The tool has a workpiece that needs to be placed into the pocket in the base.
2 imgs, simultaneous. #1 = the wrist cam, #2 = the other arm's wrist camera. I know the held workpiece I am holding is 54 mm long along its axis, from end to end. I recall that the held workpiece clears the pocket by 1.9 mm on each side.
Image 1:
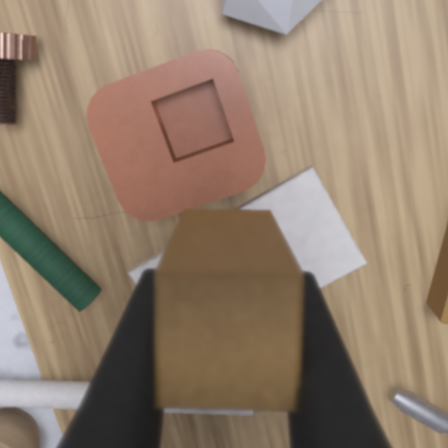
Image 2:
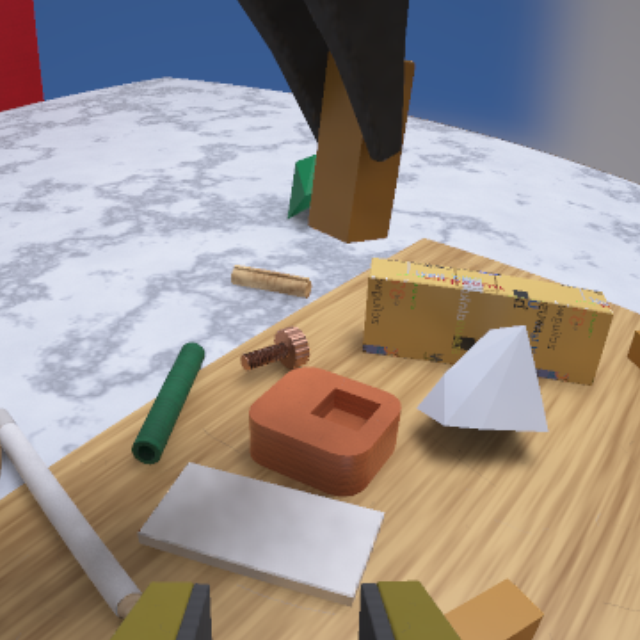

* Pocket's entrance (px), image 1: (192, 121)
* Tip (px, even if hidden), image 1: (226, 250)
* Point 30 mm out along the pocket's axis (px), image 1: (186, 134)
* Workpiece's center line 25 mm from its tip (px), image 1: (227, 281)
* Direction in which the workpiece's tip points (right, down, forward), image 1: [0.05, -0.19, 0.98]
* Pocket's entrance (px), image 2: (346, 408)
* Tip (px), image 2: (347, 232)
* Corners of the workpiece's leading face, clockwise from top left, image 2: (310, 227), (348, 222), (384, 238), (346, 243)
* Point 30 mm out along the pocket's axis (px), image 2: (351, 340)
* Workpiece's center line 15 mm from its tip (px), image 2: (354, 184)
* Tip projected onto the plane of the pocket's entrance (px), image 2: (333, 439)
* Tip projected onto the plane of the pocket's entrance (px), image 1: (228, 174)

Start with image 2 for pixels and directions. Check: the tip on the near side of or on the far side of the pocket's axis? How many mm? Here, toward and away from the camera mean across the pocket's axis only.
Near side, 19.9 mm

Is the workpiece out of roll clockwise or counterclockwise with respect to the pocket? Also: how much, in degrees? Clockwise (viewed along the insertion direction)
Clockwise, 19.8°

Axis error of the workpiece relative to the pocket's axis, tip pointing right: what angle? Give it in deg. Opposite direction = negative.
-4.9

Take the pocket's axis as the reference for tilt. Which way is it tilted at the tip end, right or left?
left

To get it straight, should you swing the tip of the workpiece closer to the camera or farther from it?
farther

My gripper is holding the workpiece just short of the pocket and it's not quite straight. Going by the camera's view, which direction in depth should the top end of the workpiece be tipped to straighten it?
Toward the camera
